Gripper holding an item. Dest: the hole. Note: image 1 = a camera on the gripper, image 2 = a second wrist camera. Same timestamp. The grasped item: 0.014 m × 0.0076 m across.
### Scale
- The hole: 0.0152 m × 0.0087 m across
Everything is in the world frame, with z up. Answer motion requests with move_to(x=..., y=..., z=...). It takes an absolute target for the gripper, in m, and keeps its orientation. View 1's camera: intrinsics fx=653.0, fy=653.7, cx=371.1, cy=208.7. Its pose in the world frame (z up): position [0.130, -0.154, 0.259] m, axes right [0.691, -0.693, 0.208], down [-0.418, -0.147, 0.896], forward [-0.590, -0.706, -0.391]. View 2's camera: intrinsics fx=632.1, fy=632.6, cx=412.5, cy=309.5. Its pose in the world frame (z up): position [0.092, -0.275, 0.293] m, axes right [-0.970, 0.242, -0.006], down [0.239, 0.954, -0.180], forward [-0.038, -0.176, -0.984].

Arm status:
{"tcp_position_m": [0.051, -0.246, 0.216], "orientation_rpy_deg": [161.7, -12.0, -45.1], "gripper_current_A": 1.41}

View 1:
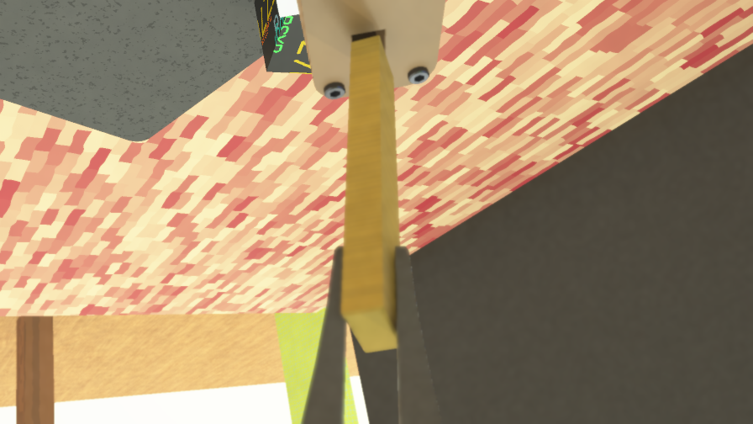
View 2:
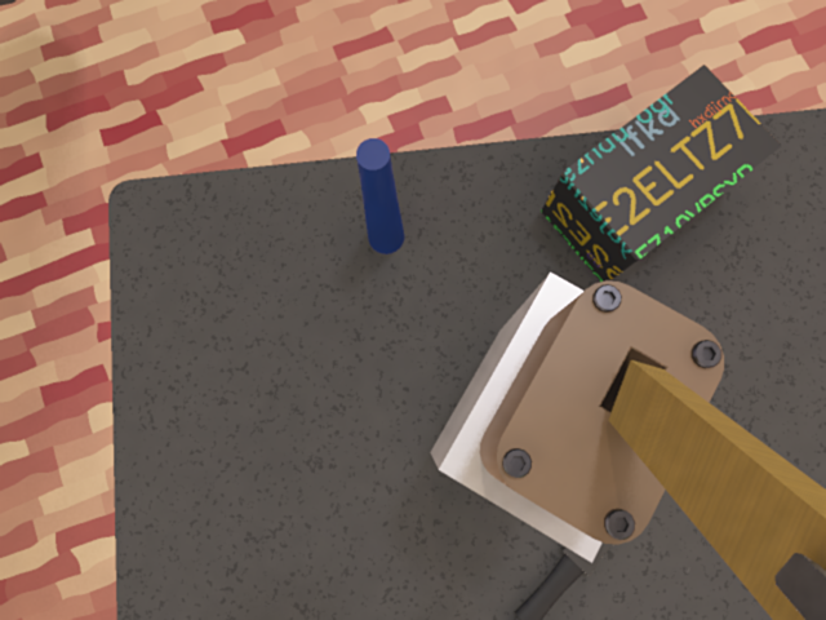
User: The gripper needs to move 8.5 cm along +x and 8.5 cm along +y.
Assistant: move_to(x=0.136, y=-0.161, z=0.216)
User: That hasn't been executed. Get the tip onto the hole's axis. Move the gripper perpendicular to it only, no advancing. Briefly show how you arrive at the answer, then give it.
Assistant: Now at [0.051, -0.246, 0.216]
Move by [-0.002, -0.002, 0.000]
x: 0.051 - 0.002 = 0.049
y: -0.246 - 0.002 = -0.248
z: 0.216 + 0.000 = 0.216
Answer: move_to(x=0.049, y=-0.248, z=0.216)
